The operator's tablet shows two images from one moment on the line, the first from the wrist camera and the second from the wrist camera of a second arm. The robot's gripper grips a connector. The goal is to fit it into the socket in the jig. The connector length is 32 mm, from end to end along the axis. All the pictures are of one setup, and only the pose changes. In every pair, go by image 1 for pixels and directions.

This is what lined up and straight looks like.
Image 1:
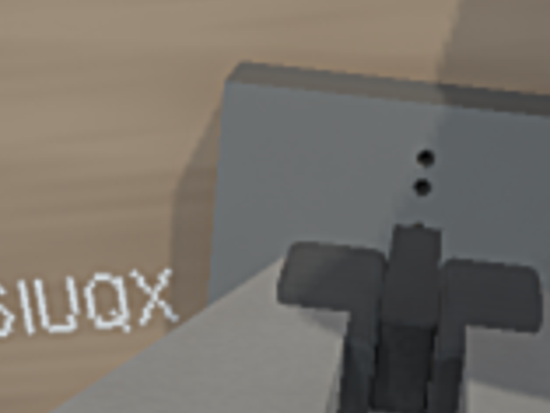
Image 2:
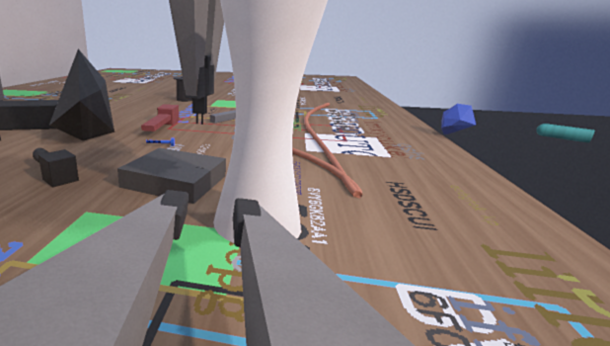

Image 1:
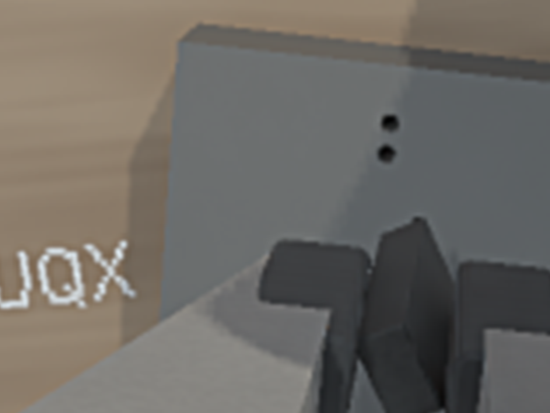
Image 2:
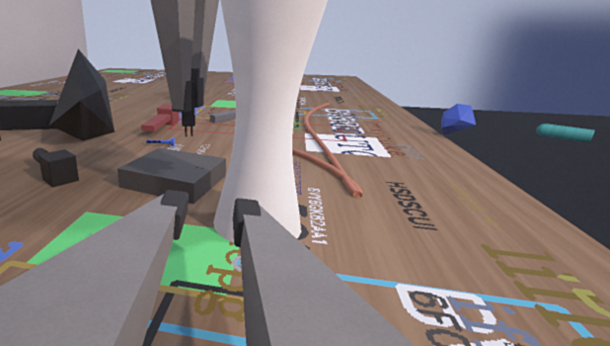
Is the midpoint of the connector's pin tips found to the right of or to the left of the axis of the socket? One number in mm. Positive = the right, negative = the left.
4.7
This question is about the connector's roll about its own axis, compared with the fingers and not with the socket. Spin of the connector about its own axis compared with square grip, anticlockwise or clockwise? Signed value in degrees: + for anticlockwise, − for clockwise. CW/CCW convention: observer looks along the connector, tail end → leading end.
29.3
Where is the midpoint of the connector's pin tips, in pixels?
(424, 239)
